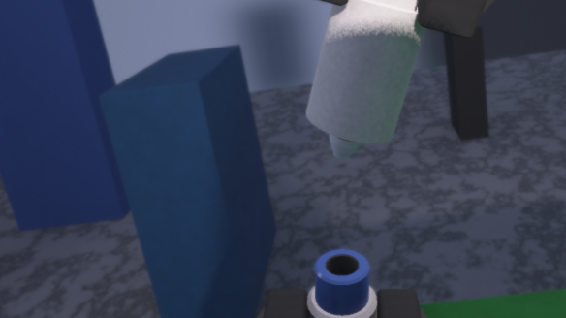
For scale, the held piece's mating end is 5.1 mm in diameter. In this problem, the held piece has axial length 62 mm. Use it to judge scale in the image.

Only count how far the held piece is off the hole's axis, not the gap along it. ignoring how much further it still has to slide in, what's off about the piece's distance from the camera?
it's too close

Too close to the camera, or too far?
Too close.

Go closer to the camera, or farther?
Farther.

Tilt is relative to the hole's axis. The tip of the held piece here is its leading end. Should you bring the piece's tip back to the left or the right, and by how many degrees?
The right, 14°

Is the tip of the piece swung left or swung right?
It's swung left.

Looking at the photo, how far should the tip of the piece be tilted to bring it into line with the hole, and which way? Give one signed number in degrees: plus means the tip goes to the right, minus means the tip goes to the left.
14°
